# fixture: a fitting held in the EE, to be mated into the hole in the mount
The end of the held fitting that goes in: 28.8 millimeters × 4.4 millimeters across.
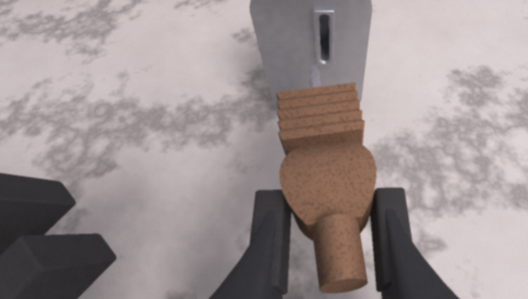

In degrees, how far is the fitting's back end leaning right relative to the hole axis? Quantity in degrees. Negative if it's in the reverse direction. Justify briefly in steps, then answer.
Leading end at (315, 84)
50 mm back along its center line: (329, 185)
If it were straight, that would be at (313, 187)
The difference has a component of 15.7 px right
At about 2.73 px/mm, that's 15.7 / 2.73 = 5.8 mm
Its back end leans asin(5.8 / 50) = 7° that way, so its leading end points left
So: 7

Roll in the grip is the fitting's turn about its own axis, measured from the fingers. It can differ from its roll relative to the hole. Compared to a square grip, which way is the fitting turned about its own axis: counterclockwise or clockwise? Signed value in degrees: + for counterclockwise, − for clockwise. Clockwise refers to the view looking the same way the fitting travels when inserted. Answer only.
2

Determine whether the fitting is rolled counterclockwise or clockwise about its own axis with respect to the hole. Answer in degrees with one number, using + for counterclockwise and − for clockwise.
2

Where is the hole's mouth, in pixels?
(324, 40)

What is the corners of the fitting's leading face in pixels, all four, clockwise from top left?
(308, 66), (316, 65), (320, 100), (313, 101)

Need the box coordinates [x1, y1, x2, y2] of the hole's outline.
[318, 16, 329, 61]

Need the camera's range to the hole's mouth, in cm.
16.5 cm

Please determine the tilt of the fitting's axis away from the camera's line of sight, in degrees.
48

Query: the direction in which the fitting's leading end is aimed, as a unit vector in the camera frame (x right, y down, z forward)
[-0.14, -0.83, 0.53]

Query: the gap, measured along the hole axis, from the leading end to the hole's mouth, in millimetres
28.7

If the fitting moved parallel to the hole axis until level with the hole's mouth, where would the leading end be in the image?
(315, 41)
